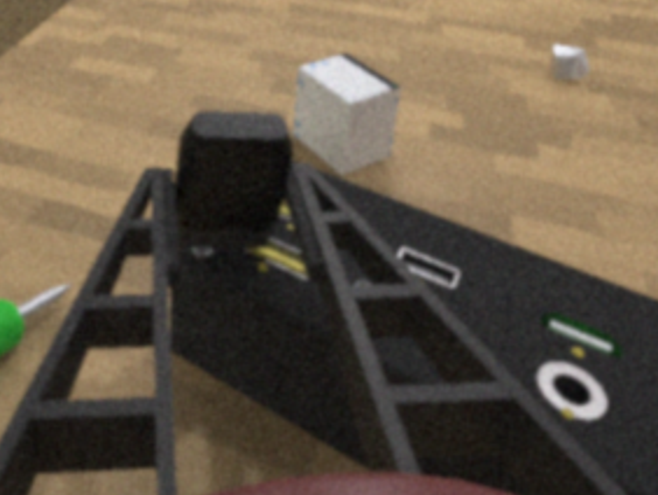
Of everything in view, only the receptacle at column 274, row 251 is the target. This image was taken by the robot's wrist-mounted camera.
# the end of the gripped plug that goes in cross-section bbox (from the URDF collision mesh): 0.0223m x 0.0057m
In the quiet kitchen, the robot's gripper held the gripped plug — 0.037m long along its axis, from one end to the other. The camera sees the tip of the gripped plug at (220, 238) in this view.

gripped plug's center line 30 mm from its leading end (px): (235, 148)
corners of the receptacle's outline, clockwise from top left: (238, 225), (324, 263), (313, 281), (226, 240)
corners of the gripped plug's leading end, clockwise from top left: (173, 227), (264, 229), (268, 249), (174, 247)
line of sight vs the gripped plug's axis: 38.2 deg
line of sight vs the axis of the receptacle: 46.3 deg
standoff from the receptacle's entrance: 3 mm
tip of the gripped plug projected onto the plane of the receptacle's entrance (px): (219, 248)
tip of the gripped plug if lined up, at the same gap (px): (274, 241)
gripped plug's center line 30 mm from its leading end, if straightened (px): (223, 133)

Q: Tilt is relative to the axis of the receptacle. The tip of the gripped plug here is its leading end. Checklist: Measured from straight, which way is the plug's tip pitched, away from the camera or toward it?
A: The tip is pitched 8.7° away from the camera.

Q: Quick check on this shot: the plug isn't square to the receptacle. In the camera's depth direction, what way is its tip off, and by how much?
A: Away from the camera, 8.7°

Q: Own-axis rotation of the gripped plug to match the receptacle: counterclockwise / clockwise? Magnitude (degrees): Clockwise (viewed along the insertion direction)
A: clockwise, 36.6 deg

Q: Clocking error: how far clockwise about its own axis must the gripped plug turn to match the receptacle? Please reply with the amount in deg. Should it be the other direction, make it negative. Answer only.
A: 36.6

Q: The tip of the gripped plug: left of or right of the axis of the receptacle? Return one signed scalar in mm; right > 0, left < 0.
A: -13

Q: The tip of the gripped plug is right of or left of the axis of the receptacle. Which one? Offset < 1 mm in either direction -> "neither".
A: left

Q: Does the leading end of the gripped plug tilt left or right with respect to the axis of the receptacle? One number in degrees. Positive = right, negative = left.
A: -5.6

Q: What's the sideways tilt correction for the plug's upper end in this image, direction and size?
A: Left, 5.6°

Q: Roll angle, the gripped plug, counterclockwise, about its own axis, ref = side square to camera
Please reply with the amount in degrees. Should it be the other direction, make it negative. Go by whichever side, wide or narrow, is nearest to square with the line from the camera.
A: 13.5
